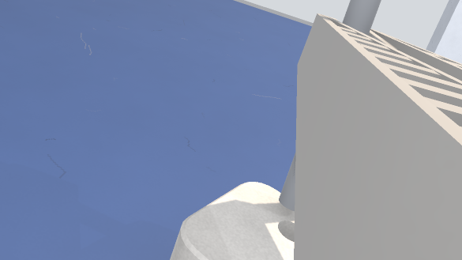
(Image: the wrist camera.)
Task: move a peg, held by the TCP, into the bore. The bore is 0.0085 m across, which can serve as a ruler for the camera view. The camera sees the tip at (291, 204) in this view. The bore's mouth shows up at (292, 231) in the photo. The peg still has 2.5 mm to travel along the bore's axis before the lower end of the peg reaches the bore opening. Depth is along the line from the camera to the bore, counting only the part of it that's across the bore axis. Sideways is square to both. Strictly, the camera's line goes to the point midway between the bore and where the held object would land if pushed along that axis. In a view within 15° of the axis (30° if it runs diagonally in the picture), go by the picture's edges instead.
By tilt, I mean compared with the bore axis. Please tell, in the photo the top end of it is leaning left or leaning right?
left

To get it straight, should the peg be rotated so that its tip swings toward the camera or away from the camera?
Away from the camera

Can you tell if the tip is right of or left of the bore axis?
Left

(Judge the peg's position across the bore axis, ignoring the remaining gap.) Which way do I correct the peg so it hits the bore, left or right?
right

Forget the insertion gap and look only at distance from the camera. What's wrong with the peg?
Too far from the camera.

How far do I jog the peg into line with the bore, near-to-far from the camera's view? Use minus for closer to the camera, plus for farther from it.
-8.5 mm

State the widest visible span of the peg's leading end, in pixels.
27 px

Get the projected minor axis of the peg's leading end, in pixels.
11 px

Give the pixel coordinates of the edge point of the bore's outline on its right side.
(306, 239)

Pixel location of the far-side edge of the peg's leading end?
(293, 199)

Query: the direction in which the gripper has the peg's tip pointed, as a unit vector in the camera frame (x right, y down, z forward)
[-0.29, 0.95, 0.15]

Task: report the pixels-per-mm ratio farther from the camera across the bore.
2.0

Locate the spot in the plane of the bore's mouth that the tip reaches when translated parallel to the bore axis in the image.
(288, 210)
